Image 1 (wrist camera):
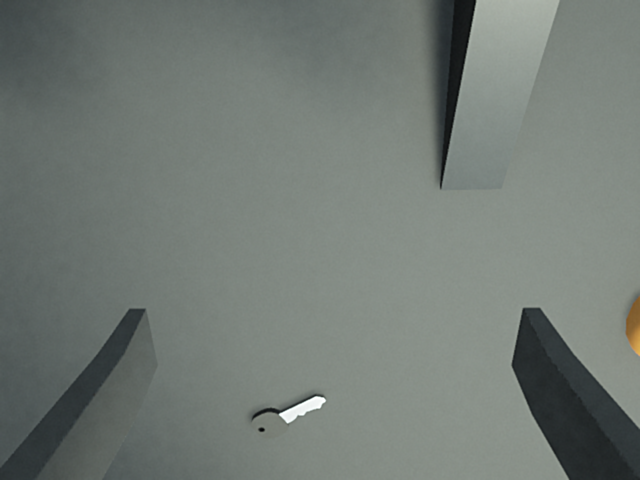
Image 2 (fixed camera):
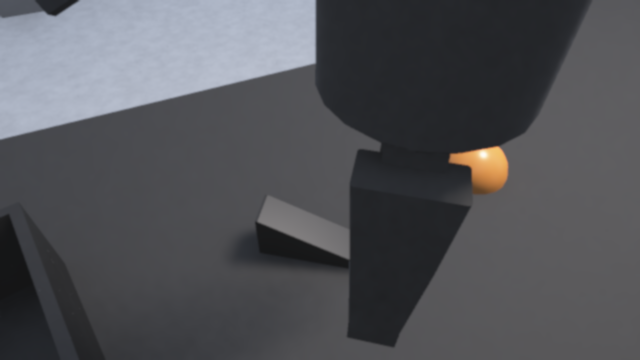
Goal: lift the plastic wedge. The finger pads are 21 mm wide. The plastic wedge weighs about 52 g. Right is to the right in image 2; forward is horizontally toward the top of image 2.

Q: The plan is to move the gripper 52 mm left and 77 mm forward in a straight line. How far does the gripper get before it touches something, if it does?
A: All the way
